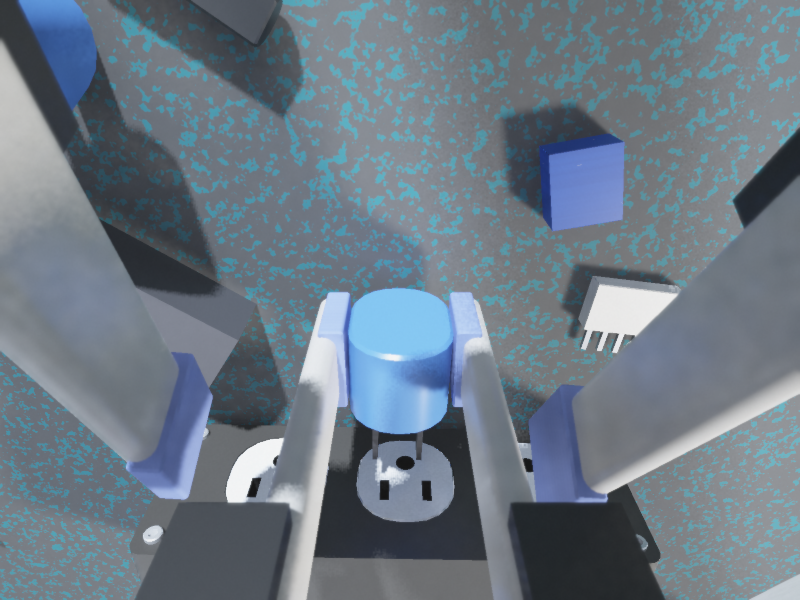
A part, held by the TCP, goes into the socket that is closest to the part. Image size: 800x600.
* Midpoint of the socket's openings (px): (405, 476)
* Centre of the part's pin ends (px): (396, 440)
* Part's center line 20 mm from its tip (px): (398, 388)
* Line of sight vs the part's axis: 47°
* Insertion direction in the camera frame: [-0.03, 0.88, 0.48]
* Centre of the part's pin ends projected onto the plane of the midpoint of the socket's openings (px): (396, 468)
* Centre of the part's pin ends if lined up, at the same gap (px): (406, 448)

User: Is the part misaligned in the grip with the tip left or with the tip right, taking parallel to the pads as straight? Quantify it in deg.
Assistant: Left, 2°

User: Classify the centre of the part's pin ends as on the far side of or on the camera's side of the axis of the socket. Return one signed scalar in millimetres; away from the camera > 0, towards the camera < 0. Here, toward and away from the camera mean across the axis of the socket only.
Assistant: 3.4

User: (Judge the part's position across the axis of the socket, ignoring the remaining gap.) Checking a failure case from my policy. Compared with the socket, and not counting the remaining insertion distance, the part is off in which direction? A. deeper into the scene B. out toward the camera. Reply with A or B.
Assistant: A

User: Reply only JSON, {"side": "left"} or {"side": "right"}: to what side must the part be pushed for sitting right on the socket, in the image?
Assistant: {"side": "right"}

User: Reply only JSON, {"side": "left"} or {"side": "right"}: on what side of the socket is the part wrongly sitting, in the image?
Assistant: {"side": "left"}
